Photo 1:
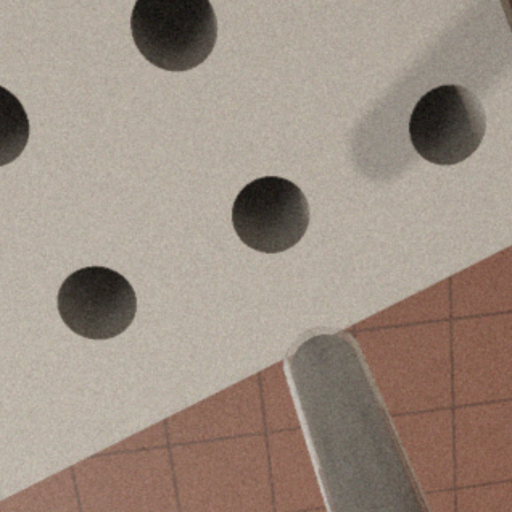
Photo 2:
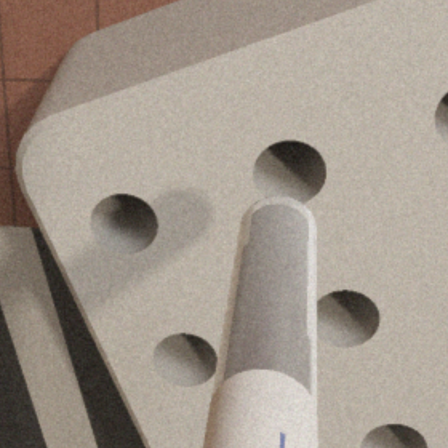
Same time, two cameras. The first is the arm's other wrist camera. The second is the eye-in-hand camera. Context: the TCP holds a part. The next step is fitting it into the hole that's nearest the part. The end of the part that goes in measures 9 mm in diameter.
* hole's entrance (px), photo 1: [271, 215]
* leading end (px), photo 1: [322, 358]
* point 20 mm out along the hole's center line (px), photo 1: [288, 263]
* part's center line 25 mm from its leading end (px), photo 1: [368, 482]
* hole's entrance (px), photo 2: [289, 173]
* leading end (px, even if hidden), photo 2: [277, 228]
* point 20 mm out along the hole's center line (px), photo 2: [289, 237]
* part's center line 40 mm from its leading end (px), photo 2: [263, 401]
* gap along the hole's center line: 31.8 mm
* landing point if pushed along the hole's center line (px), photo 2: [280, 125]
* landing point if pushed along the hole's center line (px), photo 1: [288, 267]
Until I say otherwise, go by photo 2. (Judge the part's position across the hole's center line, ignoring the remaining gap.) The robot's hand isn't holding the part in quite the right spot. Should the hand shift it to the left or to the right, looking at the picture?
It should shift it to the right.
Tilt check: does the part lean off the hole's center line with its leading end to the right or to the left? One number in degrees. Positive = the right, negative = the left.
1
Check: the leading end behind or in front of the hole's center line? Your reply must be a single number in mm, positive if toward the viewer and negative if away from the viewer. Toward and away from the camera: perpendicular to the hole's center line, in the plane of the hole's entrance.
7.6
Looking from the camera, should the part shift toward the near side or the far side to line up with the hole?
Far side
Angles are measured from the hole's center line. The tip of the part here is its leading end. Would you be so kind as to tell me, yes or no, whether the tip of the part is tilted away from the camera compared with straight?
Yes
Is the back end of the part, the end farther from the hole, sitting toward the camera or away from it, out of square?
Toward the camera
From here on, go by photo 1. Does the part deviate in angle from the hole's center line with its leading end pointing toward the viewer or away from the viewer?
toward
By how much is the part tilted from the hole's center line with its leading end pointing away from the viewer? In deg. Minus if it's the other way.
-6
